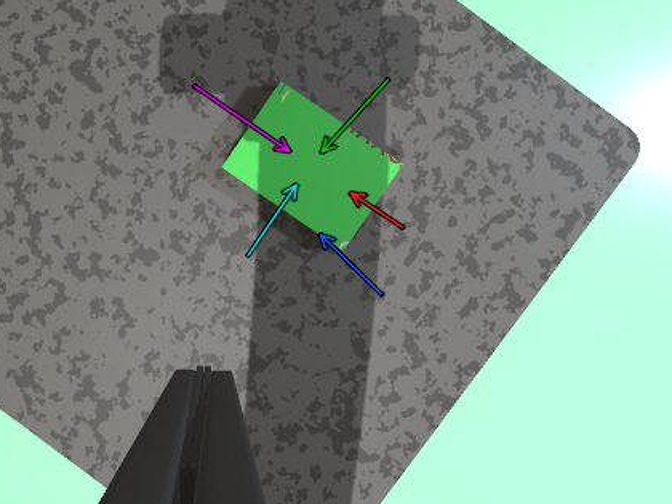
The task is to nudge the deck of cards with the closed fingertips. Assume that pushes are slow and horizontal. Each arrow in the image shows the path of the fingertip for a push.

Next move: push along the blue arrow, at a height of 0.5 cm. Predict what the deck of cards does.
It slides, and turns clockwise by about 10° (seen from above).
